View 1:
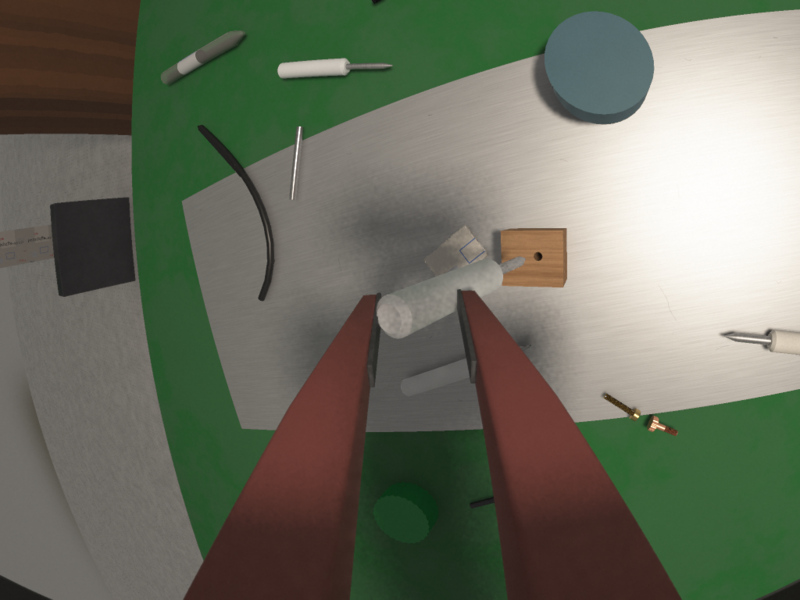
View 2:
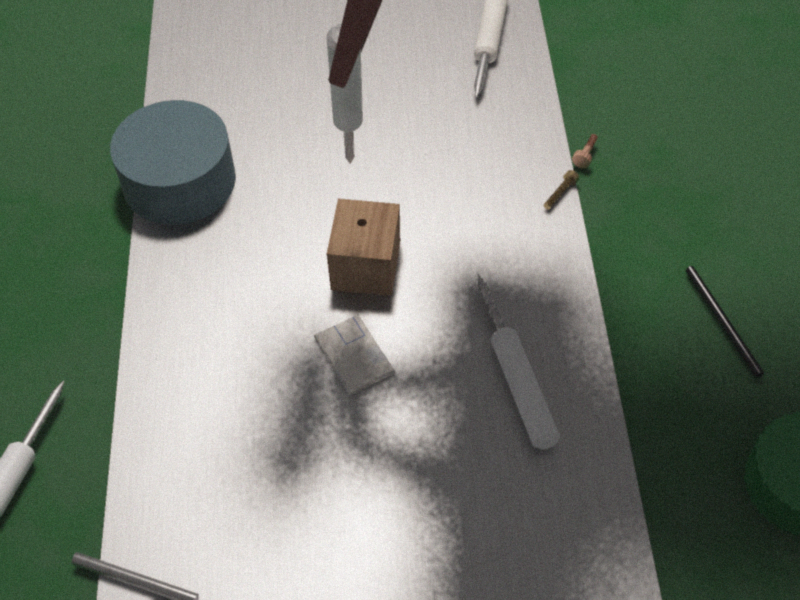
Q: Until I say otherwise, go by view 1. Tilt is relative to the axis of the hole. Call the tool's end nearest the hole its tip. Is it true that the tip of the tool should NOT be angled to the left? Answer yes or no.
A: no
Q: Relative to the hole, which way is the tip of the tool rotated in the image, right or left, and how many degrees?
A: Right, 12.4 degrees
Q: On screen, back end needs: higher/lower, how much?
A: Higher, 4.1°
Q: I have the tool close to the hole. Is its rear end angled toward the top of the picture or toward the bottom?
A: Bottom
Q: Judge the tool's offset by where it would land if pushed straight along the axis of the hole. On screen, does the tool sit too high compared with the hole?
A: Yes
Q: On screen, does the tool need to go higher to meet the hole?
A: No
